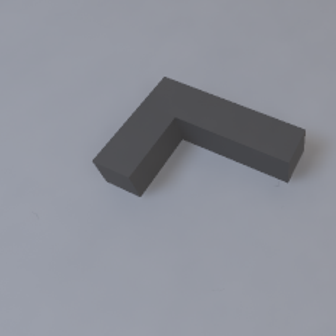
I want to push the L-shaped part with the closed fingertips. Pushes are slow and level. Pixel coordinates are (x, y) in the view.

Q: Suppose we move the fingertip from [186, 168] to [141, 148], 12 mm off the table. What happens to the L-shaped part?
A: It slides, and turns clockwise by about 10° (seen from above).
